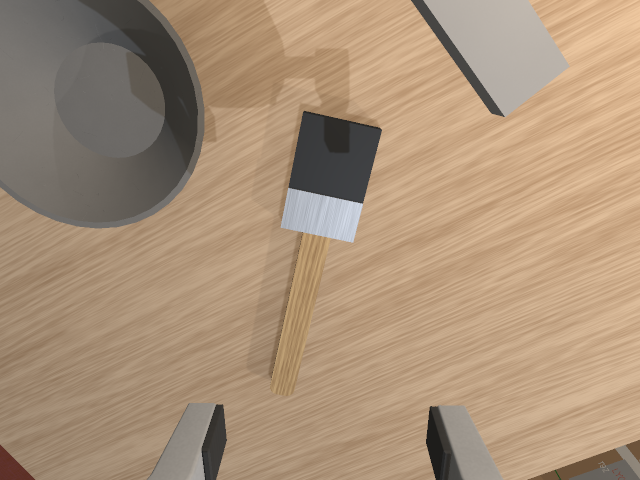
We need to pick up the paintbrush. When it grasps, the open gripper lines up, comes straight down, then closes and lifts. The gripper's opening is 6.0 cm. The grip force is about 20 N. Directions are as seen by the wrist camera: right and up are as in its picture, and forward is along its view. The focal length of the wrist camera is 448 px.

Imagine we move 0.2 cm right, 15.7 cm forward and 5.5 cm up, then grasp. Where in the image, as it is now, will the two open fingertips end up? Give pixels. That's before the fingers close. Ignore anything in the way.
[280, 239] and [372, 239]

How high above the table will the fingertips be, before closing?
0.5 cm

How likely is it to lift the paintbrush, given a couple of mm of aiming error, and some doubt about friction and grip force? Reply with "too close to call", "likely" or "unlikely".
likely

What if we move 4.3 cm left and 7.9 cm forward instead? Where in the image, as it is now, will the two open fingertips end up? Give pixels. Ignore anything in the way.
[170, 353] and [296, 354]

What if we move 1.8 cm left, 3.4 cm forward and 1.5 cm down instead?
[196, 423] and [356, 424]

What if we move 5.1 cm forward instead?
[251, 371] and [397, 372]

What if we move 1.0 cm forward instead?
[231, 409] and [420, 411]

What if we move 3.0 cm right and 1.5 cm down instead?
[326, 473] and [528, 475]

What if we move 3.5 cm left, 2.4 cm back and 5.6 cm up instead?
[63, 231] and [307, 231]
